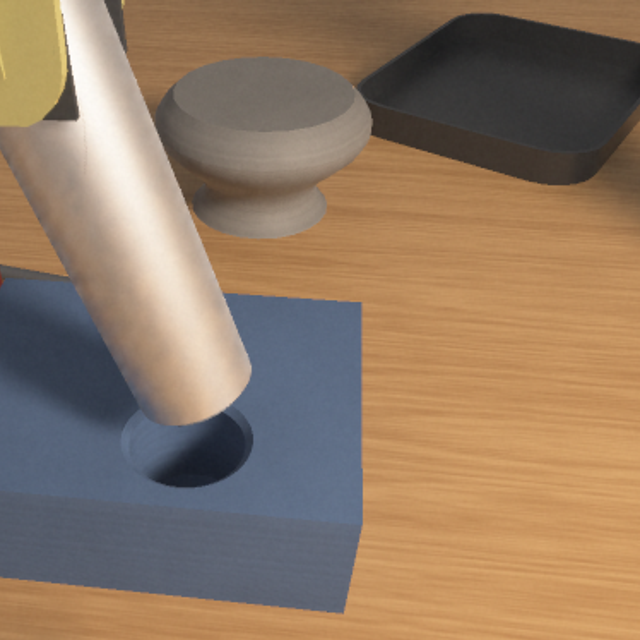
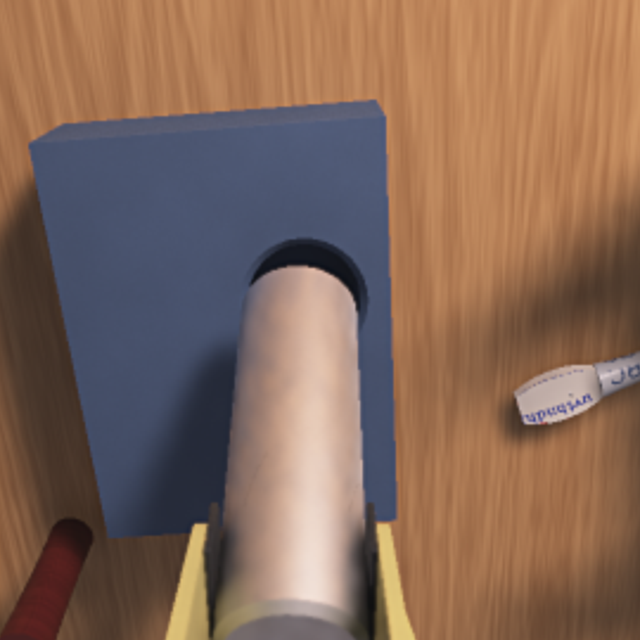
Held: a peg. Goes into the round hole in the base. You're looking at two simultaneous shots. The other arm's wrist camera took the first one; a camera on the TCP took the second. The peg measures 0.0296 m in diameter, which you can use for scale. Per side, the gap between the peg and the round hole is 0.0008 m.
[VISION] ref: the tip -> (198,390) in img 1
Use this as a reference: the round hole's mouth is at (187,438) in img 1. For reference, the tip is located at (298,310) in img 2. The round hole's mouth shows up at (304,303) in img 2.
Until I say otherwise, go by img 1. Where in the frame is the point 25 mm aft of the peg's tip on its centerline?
(159,309)
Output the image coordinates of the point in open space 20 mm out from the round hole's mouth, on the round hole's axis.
(184,381)
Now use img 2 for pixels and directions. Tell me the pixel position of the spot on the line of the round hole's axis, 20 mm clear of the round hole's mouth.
(303,326)
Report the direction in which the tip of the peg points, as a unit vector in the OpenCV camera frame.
[0.01, -0.76, 0.65]
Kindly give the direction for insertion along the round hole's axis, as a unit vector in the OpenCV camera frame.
[0.00, -0.49, 0.87]
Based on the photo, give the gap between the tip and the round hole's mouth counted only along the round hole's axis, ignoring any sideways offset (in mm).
16
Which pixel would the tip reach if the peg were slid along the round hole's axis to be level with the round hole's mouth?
(299,292)
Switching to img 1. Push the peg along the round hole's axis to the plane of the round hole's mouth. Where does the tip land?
(199,436)
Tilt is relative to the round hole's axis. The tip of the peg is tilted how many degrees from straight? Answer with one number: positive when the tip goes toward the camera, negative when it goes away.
+5°
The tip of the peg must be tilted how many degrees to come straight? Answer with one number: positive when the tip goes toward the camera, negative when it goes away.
-5°
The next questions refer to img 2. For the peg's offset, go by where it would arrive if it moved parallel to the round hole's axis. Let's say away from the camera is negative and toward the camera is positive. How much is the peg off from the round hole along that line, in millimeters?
+3 mm
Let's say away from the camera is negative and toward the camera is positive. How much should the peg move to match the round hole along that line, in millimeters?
-3 mm
